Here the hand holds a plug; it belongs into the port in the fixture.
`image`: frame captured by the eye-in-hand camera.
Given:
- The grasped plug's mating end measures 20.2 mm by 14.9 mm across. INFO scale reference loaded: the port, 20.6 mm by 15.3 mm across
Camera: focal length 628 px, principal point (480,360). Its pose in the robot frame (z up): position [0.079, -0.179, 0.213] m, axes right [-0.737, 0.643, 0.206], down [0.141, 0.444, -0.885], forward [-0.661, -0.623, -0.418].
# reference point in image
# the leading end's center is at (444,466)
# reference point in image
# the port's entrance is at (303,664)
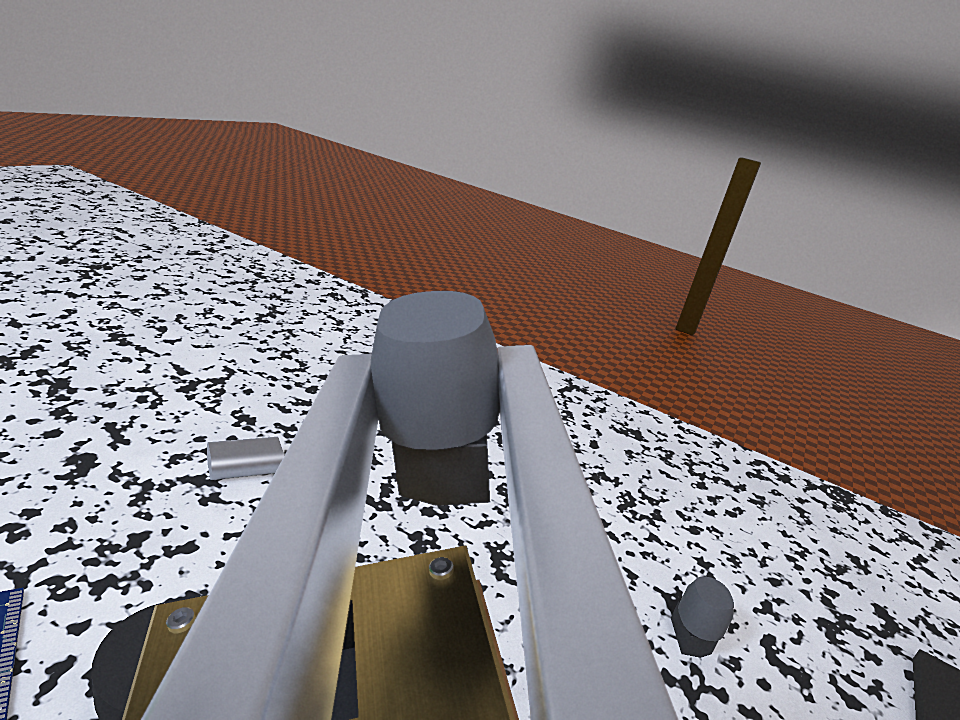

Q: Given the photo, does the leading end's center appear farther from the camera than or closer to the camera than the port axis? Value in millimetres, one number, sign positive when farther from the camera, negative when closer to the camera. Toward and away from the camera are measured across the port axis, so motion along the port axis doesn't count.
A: 20.1

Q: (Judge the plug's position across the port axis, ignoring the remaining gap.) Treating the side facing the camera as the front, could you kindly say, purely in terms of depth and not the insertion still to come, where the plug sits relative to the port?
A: Behind it

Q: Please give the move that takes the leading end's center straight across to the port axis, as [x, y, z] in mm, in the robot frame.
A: [32.3, 6.6, -6.6]

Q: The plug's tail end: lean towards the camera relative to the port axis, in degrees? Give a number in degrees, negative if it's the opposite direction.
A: 0

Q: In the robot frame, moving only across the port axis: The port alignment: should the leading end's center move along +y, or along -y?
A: +y

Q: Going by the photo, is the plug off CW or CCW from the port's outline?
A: It's off 11° CW.

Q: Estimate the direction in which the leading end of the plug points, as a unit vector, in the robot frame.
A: [-0.22, 0.12, -0.97]

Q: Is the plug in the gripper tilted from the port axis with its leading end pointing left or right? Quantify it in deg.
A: 0 degrees

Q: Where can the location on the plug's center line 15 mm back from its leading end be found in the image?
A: (438,393)

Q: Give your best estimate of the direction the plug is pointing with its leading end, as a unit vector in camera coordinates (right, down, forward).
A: [0.04, 0.88, 0.48]

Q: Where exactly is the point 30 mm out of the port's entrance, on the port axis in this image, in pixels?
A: (261,511)

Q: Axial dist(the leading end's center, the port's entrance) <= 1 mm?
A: No

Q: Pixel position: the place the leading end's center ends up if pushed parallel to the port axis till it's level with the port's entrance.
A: (450,533)
